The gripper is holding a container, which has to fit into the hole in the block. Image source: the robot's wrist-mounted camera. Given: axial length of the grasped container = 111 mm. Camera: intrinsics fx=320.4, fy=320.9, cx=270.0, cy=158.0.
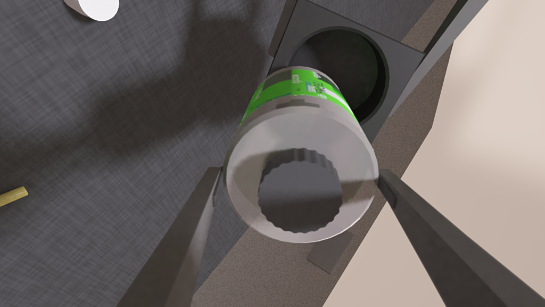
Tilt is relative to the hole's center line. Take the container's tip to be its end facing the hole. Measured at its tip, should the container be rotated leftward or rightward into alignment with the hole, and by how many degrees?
Rightward, 6°
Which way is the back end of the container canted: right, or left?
It's canted right.
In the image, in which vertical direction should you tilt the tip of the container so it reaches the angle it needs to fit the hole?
Down
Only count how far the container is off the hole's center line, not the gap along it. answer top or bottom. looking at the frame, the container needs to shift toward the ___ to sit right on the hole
top
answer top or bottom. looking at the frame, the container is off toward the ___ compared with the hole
bottom
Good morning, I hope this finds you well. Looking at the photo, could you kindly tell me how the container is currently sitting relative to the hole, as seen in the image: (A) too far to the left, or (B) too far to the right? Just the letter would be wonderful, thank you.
A
